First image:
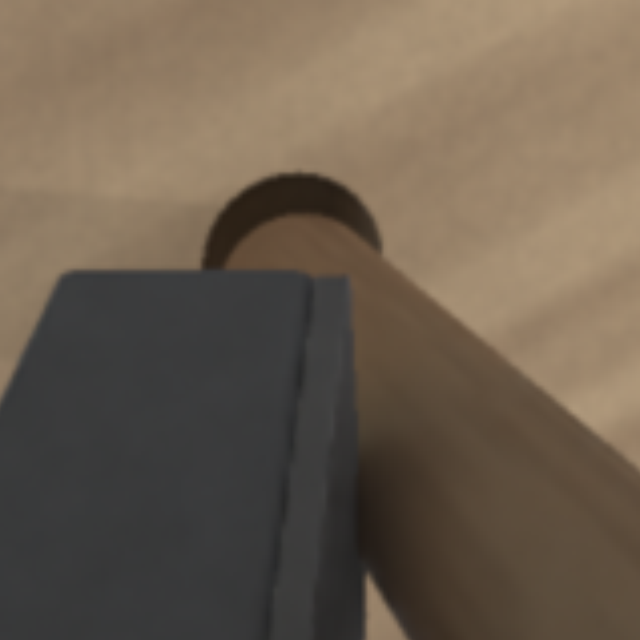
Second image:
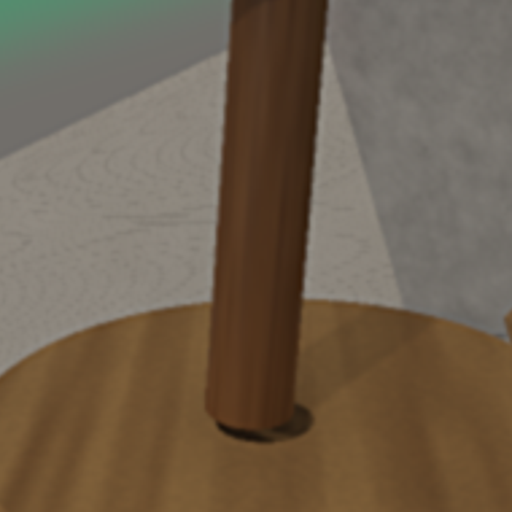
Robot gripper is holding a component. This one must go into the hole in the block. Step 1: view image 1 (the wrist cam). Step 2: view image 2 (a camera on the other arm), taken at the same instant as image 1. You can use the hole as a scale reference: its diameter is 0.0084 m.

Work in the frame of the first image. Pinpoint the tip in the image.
(300, 298)
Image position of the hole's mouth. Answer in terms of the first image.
(293, 263)
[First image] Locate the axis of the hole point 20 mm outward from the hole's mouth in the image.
(370, 382)
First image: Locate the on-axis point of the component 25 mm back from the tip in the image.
(398, 411)
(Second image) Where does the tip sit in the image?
(249, 407)
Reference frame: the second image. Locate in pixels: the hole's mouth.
(265, 419)
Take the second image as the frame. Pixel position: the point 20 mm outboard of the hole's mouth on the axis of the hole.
(264, 191)
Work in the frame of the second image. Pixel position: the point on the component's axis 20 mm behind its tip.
(266, 181)
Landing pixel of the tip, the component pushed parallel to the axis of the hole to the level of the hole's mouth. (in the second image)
(249, 417)
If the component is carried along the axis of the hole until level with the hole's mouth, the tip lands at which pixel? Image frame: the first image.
(297, 294)
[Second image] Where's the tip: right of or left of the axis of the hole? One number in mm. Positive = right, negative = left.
-1
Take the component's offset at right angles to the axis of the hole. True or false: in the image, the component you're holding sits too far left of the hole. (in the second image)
True
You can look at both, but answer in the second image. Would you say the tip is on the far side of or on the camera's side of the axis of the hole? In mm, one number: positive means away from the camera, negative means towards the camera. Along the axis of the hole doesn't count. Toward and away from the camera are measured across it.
0
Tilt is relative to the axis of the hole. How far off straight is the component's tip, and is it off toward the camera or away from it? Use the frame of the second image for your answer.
2°, away from the camera
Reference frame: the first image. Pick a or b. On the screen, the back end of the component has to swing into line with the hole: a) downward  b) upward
a
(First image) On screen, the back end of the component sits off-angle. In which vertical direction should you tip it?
Down
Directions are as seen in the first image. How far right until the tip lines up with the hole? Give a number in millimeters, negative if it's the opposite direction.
0
